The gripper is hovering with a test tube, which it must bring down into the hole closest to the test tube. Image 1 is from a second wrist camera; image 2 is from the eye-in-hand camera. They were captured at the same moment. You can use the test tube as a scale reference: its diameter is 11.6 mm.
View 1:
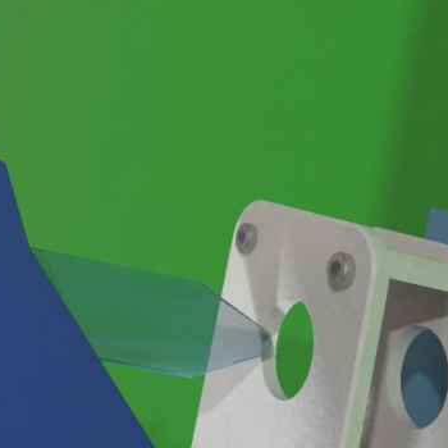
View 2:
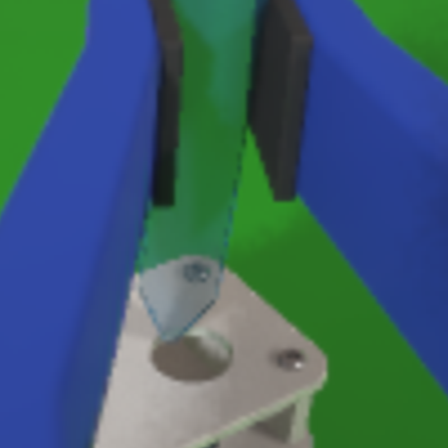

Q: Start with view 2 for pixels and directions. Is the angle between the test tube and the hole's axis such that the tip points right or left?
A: left
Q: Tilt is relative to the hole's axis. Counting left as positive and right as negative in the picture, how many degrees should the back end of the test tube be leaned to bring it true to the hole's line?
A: 3.0°
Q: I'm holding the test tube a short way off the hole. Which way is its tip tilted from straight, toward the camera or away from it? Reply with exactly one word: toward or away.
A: away
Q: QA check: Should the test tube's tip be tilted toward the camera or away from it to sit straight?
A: The tip should be tilted 4.8° toward the camera.
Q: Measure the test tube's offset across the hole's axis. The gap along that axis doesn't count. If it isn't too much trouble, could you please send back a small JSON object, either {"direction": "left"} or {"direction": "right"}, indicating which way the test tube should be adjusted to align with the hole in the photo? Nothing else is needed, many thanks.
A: {"direction": "right"}
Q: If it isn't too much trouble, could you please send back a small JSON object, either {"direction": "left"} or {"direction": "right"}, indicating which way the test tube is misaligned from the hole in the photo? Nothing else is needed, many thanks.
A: {"direction": "left"}
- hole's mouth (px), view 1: x=286, y=347
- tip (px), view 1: x=265, y=343
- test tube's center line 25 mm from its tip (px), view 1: x=83, y=307
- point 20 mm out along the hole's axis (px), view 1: x=130, y=313
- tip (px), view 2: x=170, y=336
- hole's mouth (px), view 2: x=191, y=353
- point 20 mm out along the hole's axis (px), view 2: x=201, y=249
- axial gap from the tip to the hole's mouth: 0.3 mm
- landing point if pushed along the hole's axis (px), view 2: x=170, y=337
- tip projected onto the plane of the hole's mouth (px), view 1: x=267, y=343
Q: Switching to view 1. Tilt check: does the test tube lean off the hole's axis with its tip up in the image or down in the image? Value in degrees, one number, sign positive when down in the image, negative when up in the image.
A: -1.3
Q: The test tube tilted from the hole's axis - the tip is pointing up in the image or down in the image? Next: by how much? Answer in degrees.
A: up, 1.3°
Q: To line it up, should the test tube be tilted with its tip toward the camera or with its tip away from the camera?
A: Tilt it 5.5° with its tip toward the camera.
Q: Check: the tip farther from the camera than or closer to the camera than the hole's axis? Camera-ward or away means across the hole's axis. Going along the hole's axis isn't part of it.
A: farther
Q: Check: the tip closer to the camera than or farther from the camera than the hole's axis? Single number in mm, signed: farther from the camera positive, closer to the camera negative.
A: 4.6
